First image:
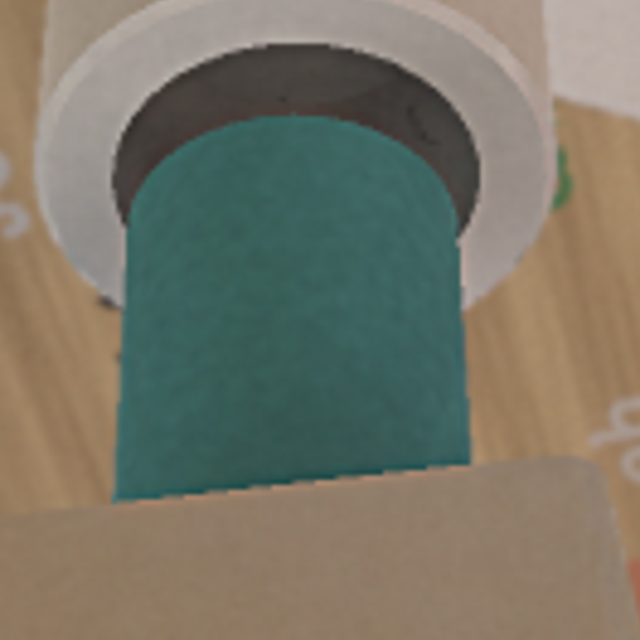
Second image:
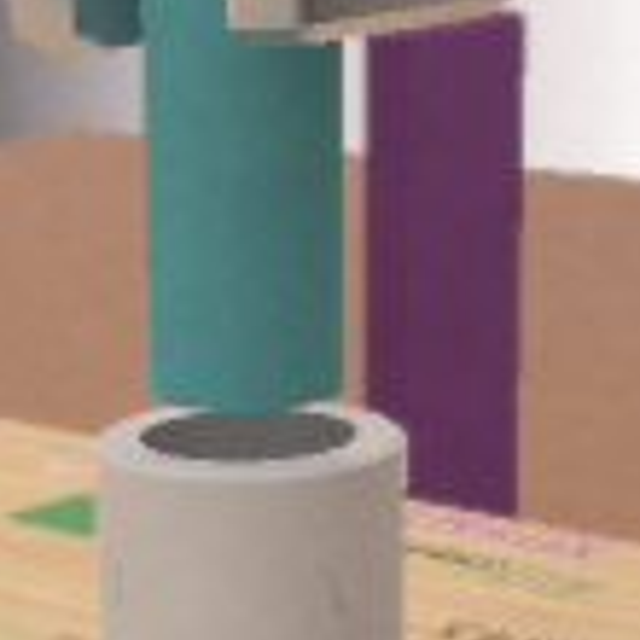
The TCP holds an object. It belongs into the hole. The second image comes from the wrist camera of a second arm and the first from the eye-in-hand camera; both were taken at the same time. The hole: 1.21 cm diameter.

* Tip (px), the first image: [292, 238]
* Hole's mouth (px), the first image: [296, 182]
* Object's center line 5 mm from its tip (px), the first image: [293, 352]
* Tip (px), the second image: [245, 389]
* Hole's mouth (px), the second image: [248, 434]
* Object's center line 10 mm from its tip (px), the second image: [243, 211]
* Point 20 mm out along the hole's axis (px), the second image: [244, 74]
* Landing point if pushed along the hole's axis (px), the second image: [246, 434]
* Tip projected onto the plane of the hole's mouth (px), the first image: [292, 182]
